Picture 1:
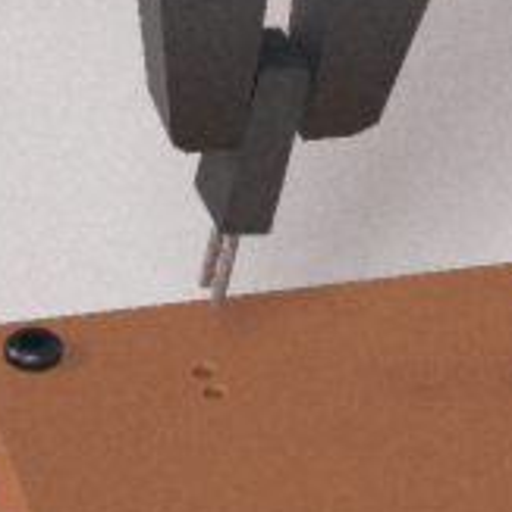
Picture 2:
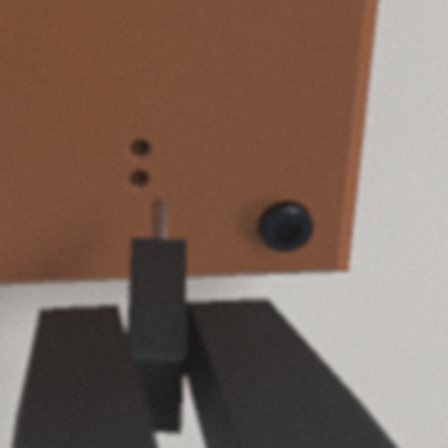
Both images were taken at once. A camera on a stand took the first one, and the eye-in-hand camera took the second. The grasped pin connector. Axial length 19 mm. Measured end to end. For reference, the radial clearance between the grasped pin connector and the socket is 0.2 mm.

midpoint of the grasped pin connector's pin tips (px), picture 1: (210, 295)
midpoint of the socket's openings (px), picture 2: (138, 164)
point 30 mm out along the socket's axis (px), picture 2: (204, 430)
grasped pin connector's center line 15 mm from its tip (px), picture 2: (155, 352)
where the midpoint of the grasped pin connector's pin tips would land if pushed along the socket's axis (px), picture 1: (202, 382)
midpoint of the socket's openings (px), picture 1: (209, 381)
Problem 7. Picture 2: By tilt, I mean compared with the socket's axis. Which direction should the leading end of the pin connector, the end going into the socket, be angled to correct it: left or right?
left
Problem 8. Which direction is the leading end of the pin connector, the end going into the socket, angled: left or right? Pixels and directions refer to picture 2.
right
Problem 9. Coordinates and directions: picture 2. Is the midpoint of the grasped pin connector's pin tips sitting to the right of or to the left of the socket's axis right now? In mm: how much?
right, 0.4 mm
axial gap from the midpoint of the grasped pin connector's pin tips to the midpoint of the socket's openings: 7.2 mm
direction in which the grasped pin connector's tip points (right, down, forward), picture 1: [-0.27, 0.87, 0.42]
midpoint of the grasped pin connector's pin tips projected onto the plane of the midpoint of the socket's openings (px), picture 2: (145, 165)
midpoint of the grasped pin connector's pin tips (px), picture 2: (158, 219)
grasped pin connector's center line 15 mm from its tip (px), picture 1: (257, 104)
